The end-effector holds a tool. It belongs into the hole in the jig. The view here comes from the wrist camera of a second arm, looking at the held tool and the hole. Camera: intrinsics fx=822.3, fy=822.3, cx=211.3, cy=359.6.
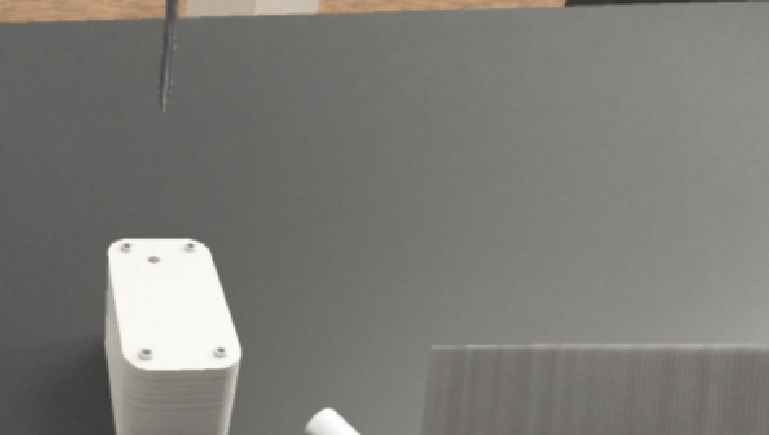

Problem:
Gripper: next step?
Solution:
Move the tool 0.5 mm right and 11.4 mm to the near side. Then push it straight in.
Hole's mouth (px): [153, 259]
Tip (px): [162, 112]
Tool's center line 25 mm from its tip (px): [170, 16]
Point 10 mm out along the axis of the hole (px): [156, 229]
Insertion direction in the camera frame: [-0.11, 0.77, 0.63]
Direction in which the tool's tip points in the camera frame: [-0.12, 0.75, 0.66]
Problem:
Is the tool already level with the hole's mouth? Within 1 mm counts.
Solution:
No
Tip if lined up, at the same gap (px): [163, 130]
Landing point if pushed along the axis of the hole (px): [153, 238]
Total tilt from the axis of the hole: 2°
